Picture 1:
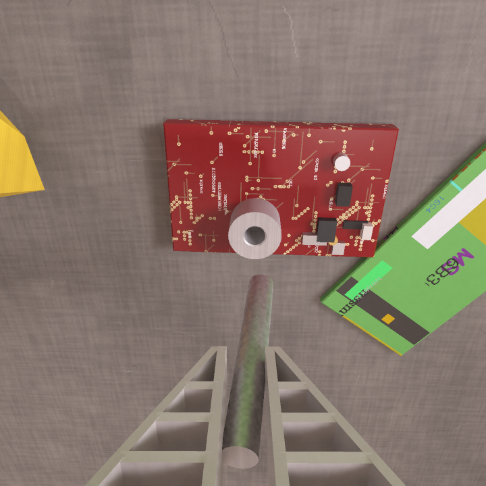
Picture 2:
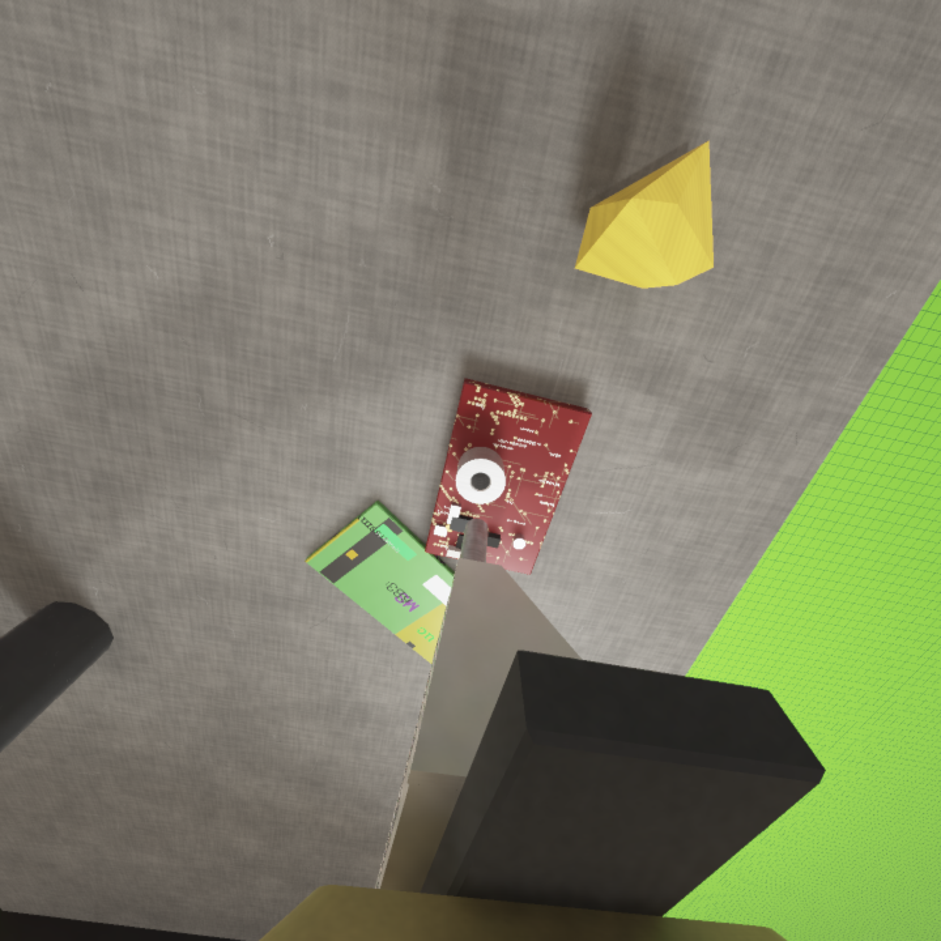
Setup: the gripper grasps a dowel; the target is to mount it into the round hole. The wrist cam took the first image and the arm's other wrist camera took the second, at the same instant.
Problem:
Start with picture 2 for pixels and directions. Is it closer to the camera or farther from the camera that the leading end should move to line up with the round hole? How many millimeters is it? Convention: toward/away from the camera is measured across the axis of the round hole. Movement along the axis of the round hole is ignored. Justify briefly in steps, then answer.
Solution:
Picture 2: leading end at [476, 528], round hole at [480, 481]
Picture 1: leading end at [261, 284], round hole at [254, 236]
Let g be the gap along the axis, d the offset away from picture 2's camera, and s the offset to the right in picture 2
s ≈ -1.2 mm
In picture 2 it looks 17.5 mm out along the axis: 0.44 g + 0.9 d + 0.01 s = 17.5
In picture 1 it looks 16.4 mm out along the axis: 0.46 g - 0.2 d - 0.86 s = 16.4
Solving: g = 34.5 mm, d = 2.6 mm
So: 2.6 mm closer

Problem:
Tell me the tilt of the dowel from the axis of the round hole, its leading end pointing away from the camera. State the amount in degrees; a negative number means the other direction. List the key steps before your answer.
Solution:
If it were straight, the dowel would be seen about 33° from end-on
It's seen about 28° from end-on
Its back end leans 33 - 28 = 5° closer to the camera, so its leading end points farther from the camera
So: 5

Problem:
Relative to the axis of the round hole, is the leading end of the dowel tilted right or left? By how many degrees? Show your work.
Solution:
Leading end at [476, 528]
20 mm back along its center line: [472, 558]
If it were straight, that would be at [476, 562]
The difference has a component of 3.1 px left
At about 3.08 px/mm, that's 3.1 / 3.08 = 1.0 mm
Its back end leans asin(1.0 / 20) = 3° that way, so its leading end points right
So: 3 degrees right
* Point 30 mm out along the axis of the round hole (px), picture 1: [253, 275]
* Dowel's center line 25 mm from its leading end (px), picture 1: [254, 336]
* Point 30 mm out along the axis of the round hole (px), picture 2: [480, 516]
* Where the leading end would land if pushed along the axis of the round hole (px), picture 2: [477, 486]
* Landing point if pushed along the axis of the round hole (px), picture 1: [261, 237]

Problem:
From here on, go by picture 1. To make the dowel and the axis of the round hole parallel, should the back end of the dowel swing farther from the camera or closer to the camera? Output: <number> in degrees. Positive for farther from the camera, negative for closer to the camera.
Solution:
-4

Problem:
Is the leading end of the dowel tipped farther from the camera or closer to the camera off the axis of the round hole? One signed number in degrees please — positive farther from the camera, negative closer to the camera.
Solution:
-4
